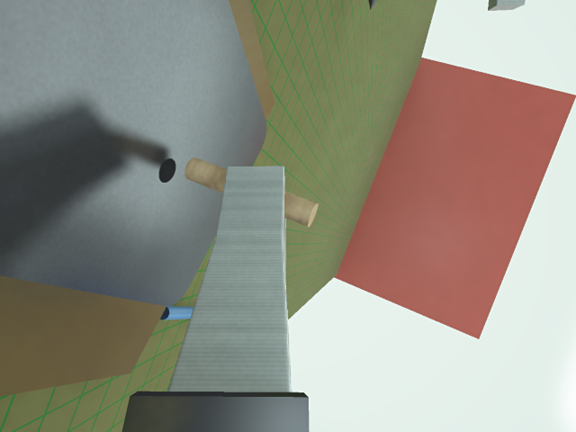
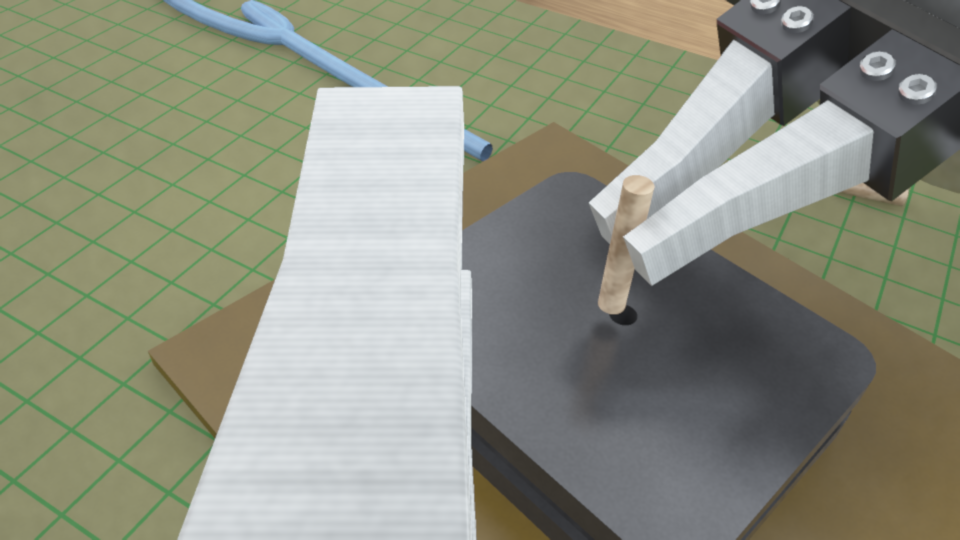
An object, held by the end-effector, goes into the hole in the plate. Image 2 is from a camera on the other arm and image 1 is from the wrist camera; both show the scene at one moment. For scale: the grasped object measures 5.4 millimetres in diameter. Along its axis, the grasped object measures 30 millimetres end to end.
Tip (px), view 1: (192, 168)
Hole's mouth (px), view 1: (167, 170)
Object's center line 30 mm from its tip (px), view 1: (311, 214)
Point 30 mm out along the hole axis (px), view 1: (286, 217)
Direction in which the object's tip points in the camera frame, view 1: [-0.90, -0.36, 0.24]
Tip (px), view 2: (611, 304)
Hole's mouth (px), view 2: (623, 314)
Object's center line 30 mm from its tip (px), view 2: (638, 186)
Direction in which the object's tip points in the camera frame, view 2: [-0.03, 0.71, 0.71]
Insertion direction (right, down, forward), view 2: [-0.03, 0.71, 0.71]
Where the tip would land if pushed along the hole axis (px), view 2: (608, 318)
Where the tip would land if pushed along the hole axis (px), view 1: (176, 162)

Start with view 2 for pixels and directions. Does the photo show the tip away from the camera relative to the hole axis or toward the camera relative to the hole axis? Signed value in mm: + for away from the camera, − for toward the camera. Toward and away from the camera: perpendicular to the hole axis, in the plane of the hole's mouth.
-1.9

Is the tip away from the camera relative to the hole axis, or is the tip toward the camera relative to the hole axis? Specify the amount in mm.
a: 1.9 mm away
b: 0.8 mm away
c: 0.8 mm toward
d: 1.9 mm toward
d

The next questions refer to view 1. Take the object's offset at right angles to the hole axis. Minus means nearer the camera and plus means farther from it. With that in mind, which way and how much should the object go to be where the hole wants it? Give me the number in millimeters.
-2.2 mm
